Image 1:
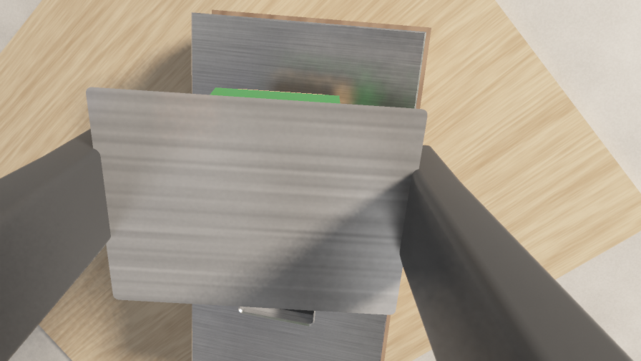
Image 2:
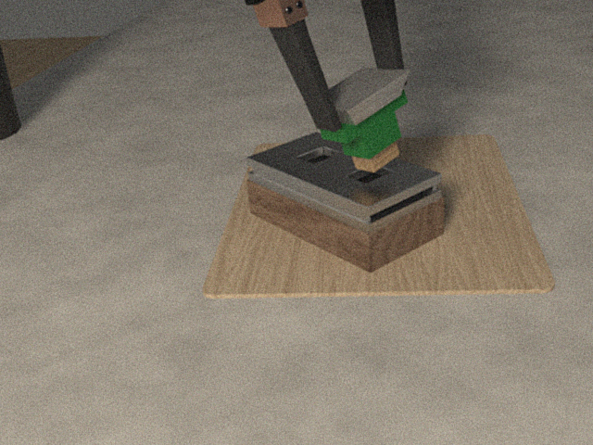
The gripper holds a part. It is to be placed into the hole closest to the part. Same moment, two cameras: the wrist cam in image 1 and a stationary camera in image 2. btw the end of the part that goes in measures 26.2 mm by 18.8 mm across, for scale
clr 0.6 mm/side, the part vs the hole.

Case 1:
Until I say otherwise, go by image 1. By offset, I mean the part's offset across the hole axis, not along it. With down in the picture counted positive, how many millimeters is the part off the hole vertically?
-9.4 mm

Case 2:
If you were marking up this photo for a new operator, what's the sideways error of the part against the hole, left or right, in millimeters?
Right, 1.7 mm

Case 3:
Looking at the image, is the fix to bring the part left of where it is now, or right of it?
The fix is to bring it left.

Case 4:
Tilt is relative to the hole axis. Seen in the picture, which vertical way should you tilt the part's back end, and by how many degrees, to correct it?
Up, 8°

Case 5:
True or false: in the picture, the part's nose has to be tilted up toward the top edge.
False

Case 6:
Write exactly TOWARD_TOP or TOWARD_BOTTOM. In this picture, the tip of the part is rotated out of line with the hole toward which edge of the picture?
TOWARD_TOP

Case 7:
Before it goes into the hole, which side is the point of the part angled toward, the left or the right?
It's angled toward the left.

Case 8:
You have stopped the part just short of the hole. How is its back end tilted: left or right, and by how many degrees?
Right, 11°

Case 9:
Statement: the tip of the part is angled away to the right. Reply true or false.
false
